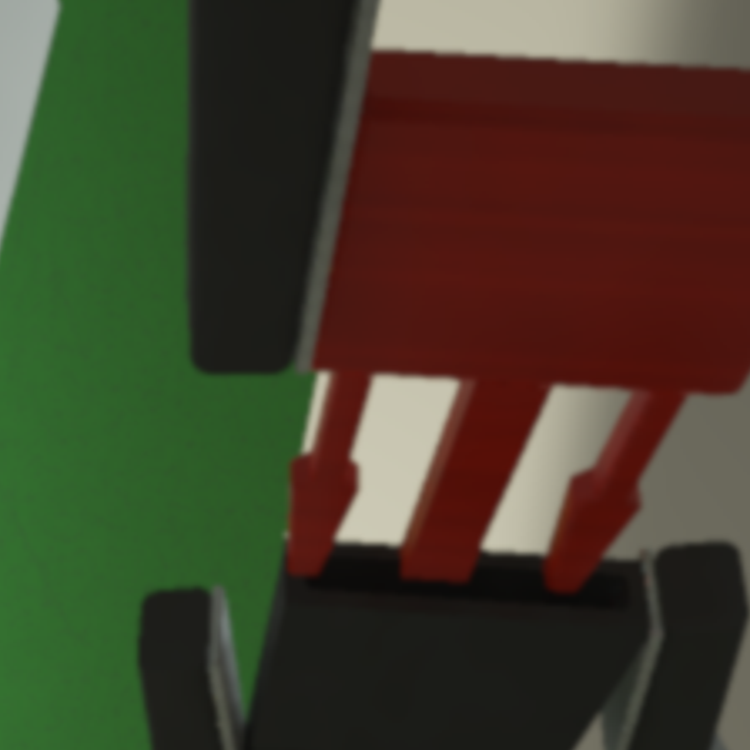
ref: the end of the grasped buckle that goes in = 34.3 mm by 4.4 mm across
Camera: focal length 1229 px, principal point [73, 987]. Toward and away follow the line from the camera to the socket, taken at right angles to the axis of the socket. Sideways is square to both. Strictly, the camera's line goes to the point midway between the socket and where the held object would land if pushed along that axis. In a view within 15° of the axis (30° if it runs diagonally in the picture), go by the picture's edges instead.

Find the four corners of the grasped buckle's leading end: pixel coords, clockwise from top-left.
[287, 540], [575, 558], [578, 591], [287, 573]

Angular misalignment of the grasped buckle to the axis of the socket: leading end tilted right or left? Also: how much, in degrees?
1 degree left

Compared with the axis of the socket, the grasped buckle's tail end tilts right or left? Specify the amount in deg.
1 degree right

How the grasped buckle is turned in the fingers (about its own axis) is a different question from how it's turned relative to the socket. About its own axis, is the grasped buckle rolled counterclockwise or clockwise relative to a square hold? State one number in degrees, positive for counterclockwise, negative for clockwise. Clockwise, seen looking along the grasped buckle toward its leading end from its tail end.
-4

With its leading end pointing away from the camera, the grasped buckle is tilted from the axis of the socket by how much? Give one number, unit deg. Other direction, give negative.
1

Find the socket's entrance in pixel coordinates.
[466, 581]

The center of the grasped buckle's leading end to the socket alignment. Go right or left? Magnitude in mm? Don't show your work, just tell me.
4 mm right

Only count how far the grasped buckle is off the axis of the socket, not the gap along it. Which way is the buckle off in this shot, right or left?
It's off to the left.

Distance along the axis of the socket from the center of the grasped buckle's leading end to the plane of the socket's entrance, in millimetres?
2 mm

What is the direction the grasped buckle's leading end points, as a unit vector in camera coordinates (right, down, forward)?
[-0.01, 0.38, 0.93]

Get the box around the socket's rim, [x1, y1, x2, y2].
[305, 553, 631, 611]

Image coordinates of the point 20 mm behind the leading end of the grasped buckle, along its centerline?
[493, 414]

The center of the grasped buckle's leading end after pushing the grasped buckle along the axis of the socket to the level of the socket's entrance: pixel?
[426, 580]

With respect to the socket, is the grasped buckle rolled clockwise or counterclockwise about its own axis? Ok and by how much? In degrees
1 degree counterclockwise

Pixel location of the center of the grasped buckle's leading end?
[432, 565]

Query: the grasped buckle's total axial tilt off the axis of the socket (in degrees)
1
